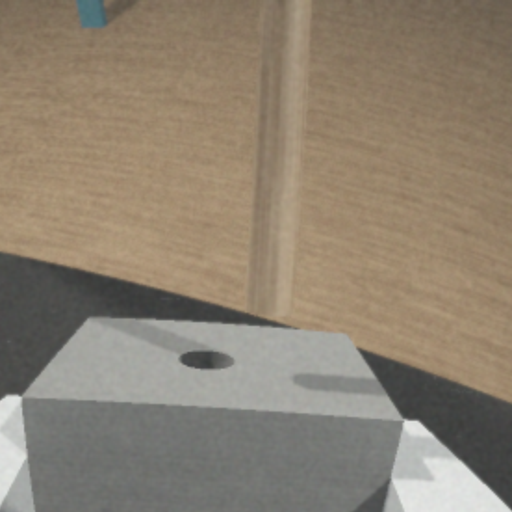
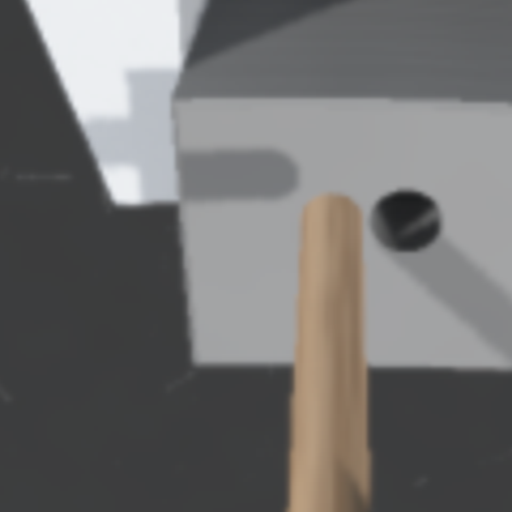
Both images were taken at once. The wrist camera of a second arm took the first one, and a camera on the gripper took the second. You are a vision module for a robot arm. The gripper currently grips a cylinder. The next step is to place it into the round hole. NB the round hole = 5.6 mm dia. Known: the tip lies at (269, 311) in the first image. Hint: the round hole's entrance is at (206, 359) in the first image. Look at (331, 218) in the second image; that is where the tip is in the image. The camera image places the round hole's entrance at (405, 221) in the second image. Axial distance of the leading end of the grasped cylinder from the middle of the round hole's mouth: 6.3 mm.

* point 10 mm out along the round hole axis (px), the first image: (213, 259)
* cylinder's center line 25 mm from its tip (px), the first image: (284, 36)
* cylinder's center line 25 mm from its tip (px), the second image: (329, 459)
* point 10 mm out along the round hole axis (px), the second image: (406, 290)
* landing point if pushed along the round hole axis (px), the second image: (335, 178)
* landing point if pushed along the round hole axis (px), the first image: (262, 376)

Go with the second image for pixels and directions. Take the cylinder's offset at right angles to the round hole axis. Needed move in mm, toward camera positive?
-3.5 mm

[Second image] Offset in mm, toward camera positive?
3.5 mm

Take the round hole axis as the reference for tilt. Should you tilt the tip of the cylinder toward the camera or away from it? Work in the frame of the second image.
away

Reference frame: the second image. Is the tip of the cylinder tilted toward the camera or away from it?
toward

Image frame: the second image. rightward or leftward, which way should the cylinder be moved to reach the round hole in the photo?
rightward

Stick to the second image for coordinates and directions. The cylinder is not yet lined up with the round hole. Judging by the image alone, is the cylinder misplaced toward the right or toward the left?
Toward the left

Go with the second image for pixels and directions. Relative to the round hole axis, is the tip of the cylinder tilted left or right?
left

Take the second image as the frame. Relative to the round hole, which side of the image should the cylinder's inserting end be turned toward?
Right

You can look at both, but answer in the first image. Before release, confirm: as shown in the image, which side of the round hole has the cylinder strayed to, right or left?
Right
